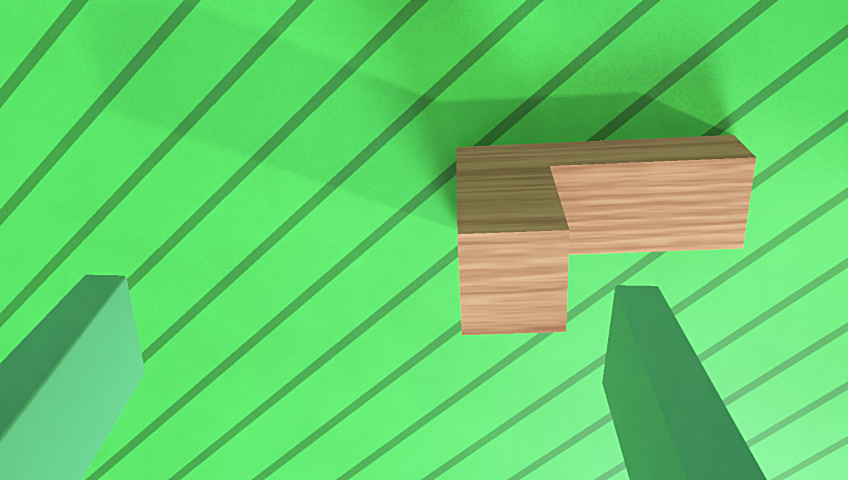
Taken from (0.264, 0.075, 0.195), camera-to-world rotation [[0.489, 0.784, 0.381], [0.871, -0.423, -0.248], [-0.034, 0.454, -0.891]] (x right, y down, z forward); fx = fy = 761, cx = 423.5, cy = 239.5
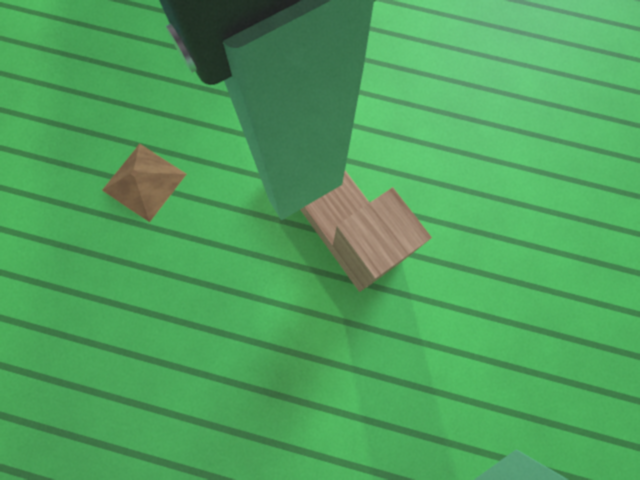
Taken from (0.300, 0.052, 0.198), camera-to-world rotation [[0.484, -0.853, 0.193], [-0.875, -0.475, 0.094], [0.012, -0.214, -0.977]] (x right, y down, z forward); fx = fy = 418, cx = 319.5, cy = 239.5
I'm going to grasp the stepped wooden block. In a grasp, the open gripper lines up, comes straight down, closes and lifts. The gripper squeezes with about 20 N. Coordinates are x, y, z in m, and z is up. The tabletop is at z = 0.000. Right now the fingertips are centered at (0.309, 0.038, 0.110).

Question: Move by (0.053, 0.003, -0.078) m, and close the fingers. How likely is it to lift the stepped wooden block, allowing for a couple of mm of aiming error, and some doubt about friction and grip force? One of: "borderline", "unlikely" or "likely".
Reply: borderline

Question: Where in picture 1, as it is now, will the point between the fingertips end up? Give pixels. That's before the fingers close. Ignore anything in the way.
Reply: (518, 309)

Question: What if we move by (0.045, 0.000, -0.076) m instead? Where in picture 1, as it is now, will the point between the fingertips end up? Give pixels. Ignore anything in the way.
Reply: (494, 294)
